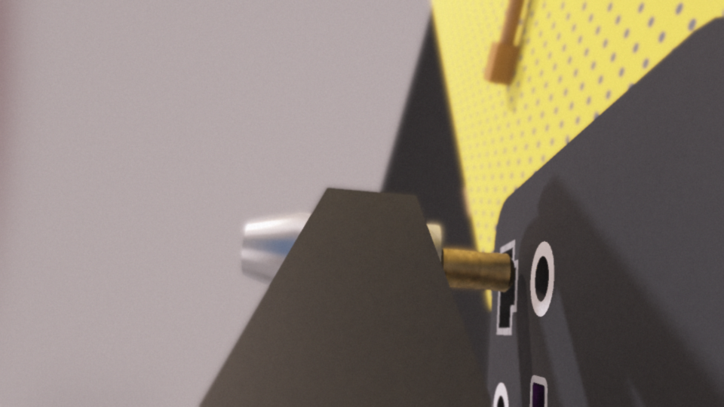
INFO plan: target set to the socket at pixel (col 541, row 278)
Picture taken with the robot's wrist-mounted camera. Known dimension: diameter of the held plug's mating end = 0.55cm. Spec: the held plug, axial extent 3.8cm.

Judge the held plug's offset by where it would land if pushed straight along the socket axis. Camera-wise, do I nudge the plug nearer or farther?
nearer
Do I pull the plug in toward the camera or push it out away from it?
Pull it in toward the camera, 11 mm.
